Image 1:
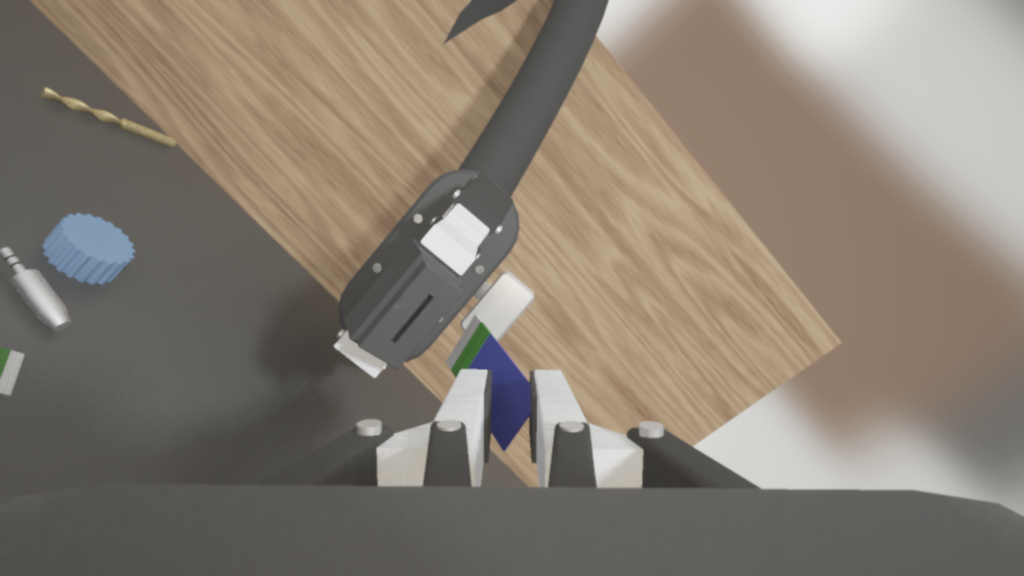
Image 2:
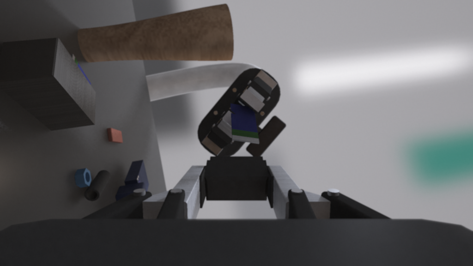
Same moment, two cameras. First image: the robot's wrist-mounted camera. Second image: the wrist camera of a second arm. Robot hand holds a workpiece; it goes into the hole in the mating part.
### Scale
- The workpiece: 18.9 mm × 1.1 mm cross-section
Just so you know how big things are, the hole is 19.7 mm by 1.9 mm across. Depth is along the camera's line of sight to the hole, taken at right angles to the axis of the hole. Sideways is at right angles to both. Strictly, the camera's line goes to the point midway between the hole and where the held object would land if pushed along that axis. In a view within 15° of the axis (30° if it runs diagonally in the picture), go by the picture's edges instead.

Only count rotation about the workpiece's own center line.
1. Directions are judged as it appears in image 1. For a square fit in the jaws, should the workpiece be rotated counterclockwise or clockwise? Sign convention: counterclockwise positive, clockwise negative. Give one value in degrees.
+36
